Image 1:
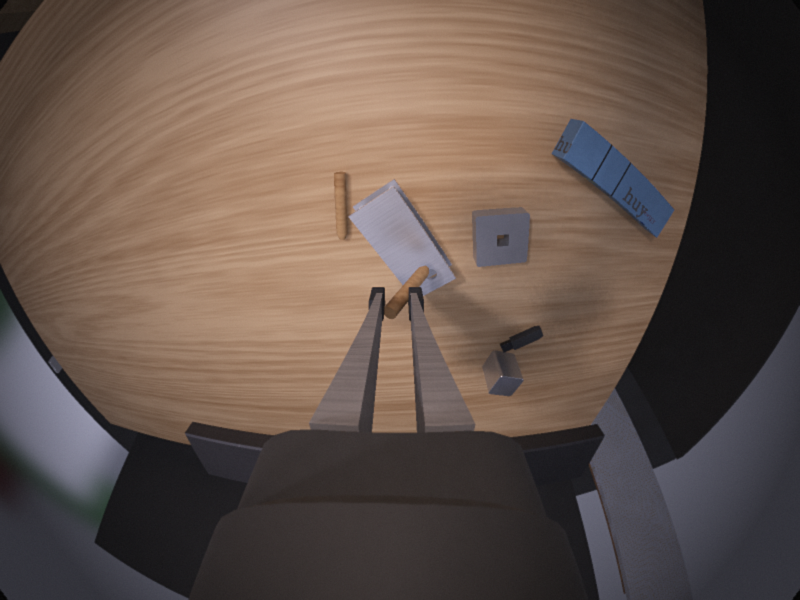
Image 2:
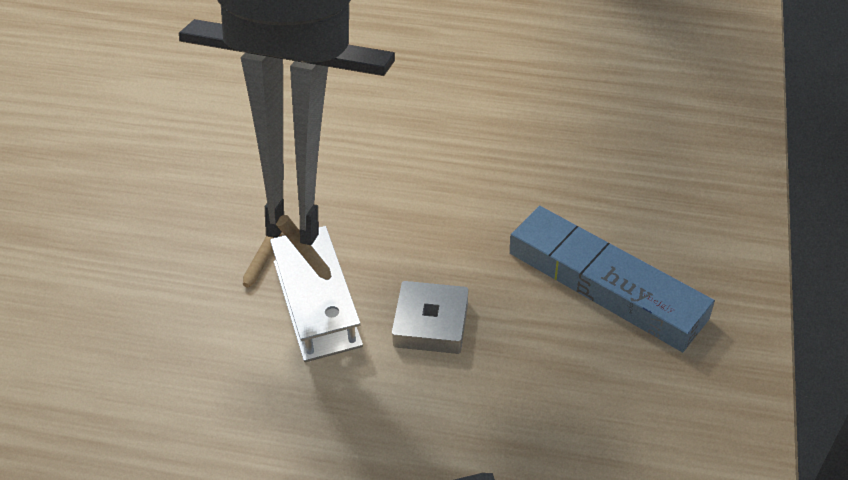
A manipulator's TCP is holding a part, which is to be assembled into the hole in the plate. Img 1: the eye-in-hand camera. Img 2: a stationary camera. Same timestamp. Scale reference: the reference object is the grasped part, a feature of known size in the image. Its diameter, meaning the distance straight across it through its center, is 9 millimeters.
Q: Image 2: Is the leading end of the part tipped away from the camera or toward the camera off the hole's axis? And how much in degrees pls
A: Toward, 10°
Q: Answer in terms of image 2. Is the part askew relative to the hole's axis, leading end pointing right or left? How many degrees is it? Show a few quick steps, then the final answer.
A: Leading end at [328, 277]
50 mm back along its center line: [286, 225]
If it were straight, that would be at [321, 224]
The difference has a component of 35.3 px left
At about 1.67 px/mm, that's 35.3 / 1.67 = 21.1 mm
Its rear end leans asin(21.1 / 50) = 25° that way, so its leading end points right
Final answer: Right, 25°
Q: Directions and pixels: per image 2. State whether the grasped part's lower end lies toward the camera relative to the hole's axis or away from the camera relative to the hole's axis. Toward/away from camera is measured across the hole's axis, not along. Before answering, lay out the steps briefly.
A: Image 2: leading end at [328, 277], hole at [332, 311]
Image 1: leading end at [425, 268], hole at [431, 274]
Let g be the gap along the axis, d the offset away from image 2's camera, and s the offset to the right in image 2
s ≈ 0.7 mm
In image 2 it looks 21.6 mm out along the axis: 0.62 g + 0.78 d = 21.6
In image 1 it looks -4.6 mm out along the axis: 0.52 g - 0.83 d - 0.21 s = -4.6
Solving: g = 15.7 mm, d = 15.2 mm
Final answer: Away
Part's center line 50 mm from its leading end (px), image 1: [392, 308]
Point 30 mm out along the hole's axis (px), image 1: [434, 296]
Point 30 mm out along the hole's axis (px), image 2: [327, 281]
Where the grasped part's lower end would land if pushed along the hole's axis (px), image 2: [330, 293]
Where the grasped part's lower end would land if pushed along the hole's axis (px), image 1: [424, 258]
